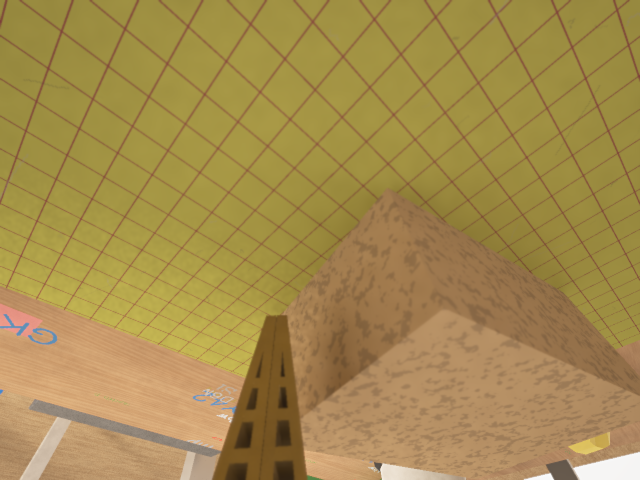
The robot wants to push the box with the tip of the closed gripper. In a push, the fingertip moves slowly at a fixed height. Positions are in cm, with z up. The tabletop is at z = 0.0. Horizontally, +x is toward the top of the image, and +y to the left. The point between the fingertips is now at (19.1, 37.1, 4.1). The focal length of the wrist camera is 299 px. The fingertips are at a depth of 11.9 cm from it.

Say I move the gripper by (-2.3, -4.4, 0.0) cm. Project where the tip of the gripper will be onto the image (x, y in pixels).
(381, 354)

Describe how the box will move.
It slides along with almost no turn.
